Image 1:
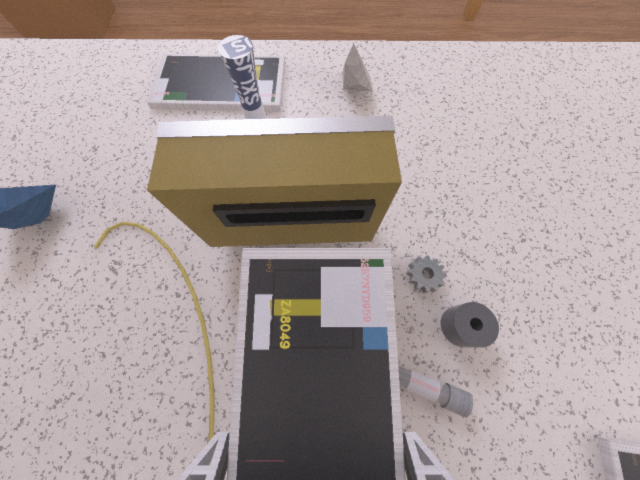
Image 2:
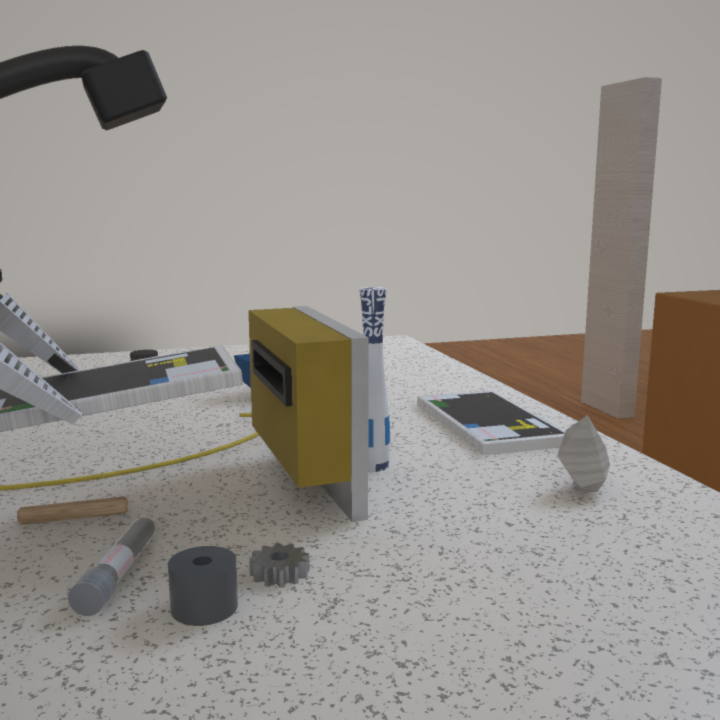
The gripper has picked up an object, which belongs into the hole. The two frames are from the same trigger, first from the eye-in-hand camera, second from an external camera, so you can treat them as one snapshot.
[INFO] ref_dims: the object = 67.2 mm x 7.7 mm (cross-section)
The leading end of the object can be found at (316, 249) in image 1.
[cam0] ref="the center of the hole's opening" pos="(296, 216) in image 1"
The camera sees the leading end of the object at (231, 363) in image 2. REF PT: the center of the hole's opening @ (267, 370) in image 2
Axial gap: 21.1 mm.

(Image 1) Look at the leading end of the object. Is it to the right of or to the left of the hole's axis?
right

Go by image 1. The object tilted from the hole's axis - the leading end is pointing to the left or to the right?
right

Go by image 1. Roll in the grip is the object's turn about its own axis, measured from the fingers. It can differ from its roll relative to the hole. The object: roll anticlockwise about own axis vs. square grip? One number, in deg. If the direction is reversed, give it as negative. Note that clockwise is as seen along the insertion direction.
0

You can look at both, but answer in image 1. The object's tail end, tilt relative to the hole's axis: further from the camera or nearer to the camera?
further

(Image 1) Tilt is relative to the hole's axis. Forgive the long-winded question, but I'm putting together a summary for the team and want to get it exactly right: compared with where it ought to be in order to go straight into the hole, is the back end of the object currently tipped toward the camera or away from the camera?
Away

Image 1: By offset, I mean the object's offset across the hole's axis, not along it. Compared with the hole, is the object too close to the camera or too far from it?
Too close

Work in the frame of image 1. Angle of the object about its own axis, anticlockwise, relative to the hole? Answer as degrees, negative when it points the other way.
0
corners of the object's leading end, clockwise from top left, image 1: (241, 248), (391, 248), (387, 251), (246, 251)
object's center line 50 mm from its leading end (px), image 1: (316, 366)
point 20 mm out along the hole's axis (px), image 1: (296, 253)
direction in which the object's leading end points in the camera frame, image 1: [0.00, -0.97, 0.24]
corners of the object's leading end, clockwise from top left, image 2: (222, 344), (240, 370), (243, 385), (224, 357)
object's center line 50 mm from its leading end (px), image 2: (134, 381)
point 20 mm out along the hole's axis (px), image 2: (230, 373)
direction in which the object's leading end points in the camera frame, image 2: [0.95, -0.18, 0.27]
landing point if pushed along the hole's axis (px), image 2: (271, 360)
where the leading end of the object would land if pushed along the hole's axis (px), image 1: (315, 209)

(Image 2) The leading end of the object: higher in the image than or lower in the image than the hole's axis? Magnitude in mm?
higher, 5.5 mm
